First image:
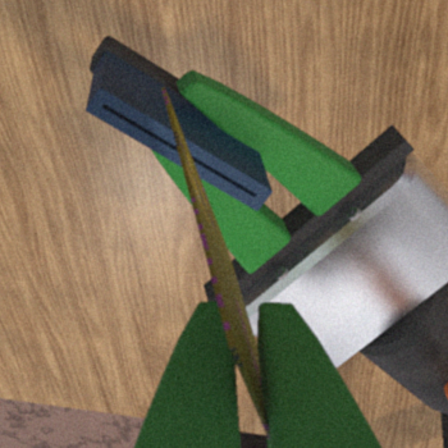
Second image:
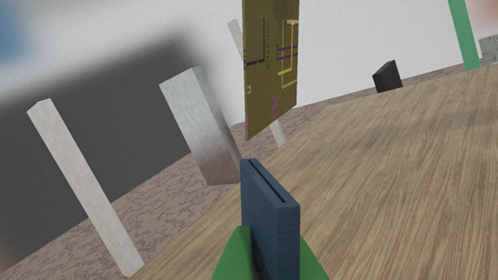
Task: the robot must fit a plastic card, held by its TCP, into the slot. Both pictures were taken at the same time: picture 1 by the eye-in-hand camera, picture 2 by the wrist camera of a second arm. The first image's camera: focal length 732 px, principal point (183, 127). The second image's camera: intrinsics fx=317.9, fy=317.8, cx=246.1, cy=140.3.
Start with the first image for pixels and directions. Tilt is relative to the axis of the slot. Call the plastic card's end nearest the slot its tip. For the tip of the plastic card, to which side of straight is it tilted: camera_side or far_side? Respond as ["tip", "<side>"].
["tip", "camera_side"]
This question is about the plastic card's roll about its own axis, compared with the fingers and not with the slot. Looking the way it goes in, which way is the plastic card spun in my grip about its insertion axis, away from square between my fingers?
Counterclockwise
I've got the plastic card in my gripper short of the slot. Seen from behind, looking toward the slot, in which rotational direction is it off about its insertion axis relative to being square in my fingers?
Counter-clockwise
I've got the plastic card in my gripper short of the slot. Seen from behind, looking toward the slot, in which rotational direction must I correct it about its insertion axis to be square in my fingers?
Clockwise
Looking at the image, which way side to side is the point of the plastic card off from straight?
Left
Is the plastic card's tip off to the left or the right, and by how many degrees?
The left, 4.8°
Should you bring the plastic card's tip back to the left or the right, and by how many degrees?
The right, 4.8°
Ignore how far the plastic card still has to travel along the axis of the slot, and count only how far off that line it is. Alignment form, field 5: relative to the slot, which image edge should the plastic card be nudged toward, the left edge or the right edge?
Left edge
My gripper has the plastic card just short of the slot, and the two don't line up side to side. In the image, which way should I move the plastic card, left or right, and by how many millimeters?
Left, 3 mm
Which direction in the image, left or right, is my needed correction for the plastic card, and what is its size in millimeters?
Left, 3 mm
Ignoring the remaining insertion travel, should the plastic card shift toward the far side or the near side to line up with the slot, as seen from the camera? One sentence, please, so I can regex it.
It should shift toward the far side.
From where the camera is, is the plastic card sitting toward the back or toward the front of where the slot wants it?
front
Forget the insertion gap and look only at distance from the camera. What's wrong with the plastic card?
Too close to the camera.
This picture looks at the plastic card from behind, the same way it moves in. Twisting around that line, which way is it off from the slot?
Clockwise.
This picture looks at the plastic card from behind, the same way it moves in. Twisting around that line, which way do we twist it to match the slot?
Counterclockwise.
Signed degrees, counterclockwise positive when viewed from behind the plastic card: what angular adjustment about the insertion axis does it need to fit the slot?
+37.1
